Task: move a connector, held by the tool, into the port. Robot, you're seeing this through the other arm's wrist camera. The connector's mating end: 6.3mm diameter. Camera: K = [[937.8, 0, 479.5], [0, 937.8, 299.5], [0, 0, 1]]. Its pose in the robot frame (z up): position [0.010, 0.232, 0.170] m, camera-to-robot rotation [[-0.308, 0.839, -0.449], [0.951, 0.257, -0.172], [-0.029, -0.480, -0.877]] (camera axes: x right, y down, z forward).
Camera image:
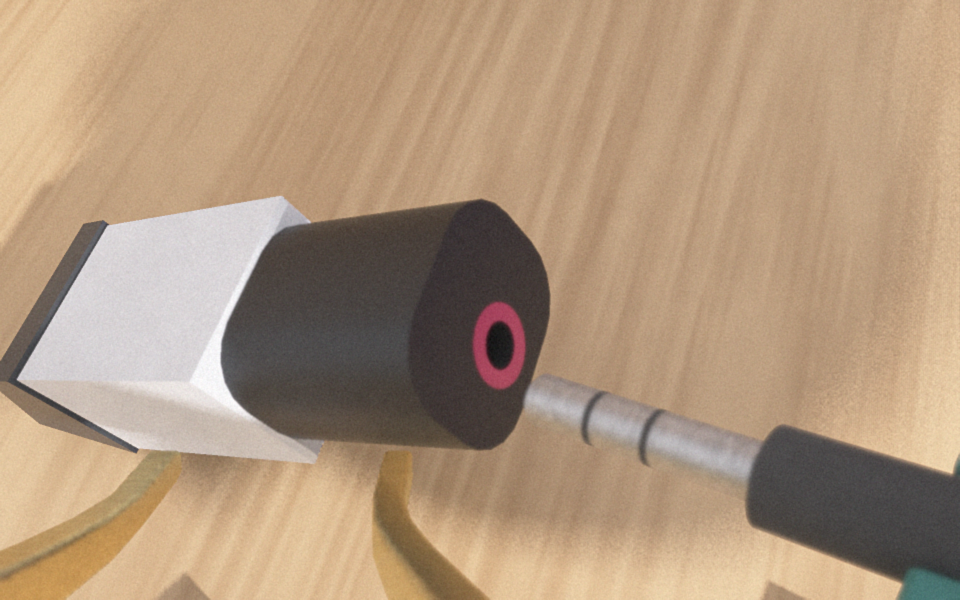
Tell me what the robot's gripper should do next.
Tilt the connector's rear end 14 degrees up in the image, pivoting on its tip. Move the connector 6.6 mm up in the image and 8.6 mm away from the camera. Then push it straight in.
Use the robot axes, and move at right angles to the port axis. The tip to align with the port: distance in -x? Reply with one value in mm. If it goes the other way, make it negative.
10.0
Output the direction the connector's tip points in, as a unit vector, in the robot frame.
[-0.22, -0.87, -0.44]
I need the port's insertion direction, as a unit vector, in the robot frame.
[0.01, -0.85, -0.53]
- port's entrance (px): [500, 345]
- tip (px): [535, 397]
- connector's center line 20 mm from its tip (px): [682, 446]
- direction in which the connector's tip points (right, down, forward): [-0.75, -0.20, 0.63]
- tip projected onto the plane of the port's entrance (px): [460, 395]
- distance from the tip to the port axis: 10.9 mm
